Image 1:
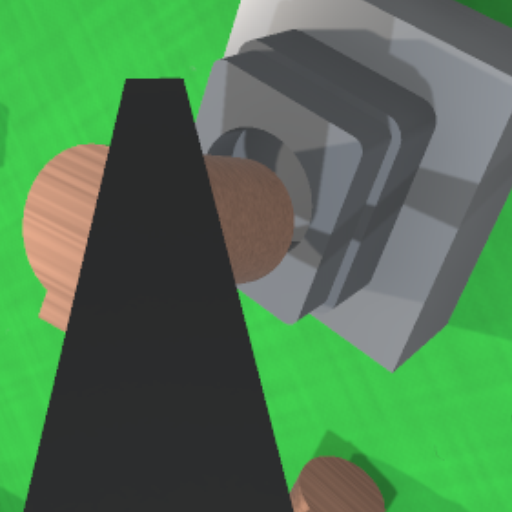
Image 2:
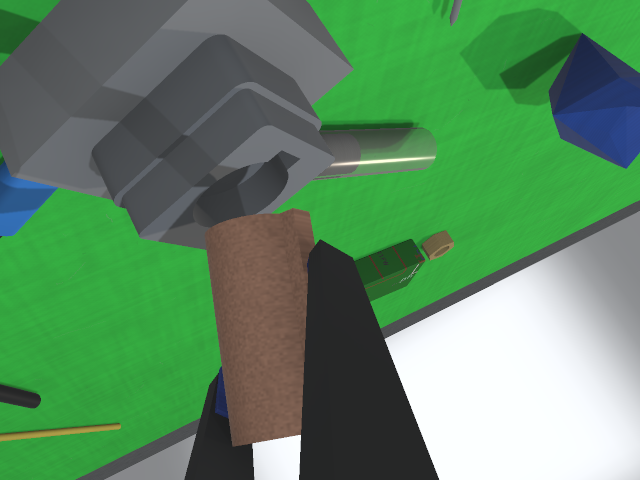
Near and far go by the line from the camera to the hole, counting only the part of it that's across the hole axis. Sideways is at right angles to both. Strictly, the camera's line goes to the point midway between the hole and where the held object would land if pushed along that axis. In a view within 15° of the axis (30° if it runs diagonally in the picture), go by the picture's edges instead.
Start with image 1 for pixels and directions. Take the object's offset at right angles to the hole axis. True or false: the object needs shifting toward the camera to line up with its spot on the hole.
False

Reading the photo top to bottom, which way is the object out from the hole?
Toward the bottom

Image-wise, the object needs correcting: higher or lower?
Higher

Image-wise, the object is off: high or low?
Low

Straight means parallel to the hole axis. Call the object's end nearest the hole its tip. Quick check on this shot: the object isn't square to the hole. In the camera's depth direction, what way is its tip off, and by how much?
Away from the camera, 17.4°

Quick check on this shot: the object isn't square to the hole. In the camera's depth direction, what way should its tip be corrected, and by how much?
Toward the camera, 17.4°

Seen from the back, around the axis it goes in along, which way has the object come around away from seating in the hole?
Counterclockwise

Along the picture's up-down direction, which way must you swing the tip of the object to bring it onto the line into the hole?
Upward

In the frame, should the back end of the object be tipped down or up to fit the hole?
down

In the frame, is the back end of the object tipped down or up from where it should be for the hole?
up
